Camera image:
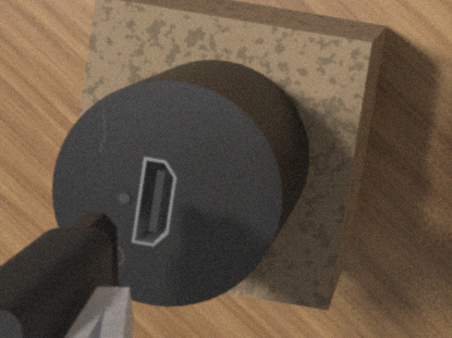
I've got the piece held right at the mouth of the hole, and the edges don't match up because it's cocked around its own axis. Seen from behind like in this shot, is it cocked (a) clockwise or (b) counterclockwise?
b
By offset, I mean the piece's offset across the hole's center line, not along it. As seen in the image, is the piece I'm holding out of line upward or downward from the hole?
downward
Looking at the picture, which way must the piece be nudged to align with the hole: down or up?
Up
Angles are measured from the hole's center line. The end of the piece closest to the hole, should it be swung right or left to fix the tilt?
It should be swung right.
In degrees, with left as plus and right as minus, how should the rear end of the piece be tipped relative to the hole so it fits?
+2°
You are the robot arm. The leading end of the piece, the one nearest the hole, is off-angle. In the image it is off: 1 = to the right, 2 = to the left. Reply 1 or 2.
2
